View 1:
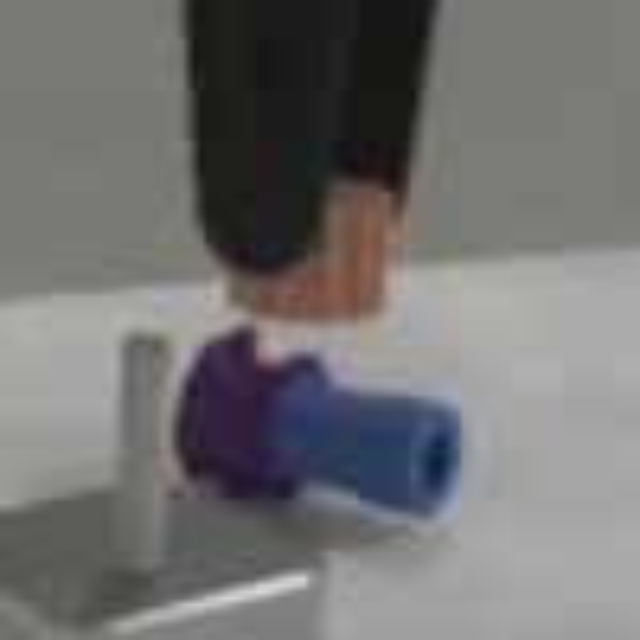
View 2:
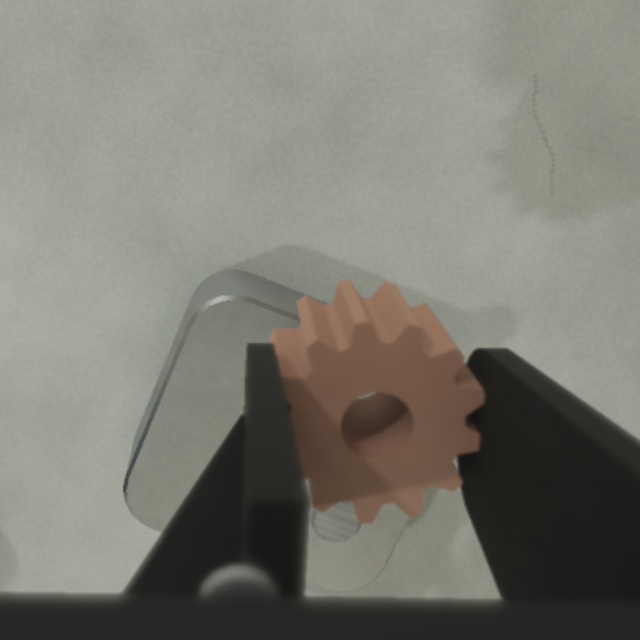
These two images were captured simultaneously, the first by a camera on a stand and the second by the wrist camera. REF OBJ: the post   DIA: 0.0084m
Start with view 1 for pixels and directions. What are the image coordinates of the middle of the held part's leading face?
(306, 304)
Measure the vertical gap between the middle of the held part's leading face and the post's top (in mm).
11
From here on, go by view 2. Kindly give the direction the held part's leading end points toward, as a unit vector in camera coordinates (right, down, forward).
[-0.01, -0.30, 0.96]
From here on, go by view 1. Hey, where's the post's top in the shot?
(147, 337)
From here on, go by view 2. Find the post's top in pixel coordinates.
(337, 521)
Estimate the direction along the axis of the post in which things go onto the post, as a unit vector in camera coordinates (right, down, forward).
[-0.01, -0.29, 0.96]
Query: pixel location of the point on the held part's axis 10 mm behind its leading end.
(367, 397)
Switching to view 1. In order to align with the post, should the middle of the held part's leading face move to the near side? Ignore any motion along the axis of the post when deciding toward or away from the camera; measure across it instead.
No
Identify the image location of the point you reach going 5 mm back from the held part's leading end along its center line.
(307, 274)
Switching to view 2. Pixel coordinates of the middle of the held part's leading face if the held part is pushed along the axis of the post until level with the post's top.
(347, 343)
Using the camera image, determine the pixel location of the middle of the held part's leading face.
(357, 369)
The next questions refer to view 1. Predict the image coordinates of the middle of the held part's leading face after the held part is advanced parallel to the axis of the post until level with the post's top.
(302, 372)
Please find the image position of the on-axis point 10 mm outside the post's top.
(149, 279)
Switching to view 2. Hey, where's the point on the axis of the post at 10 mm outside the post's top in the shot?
(344, 555)
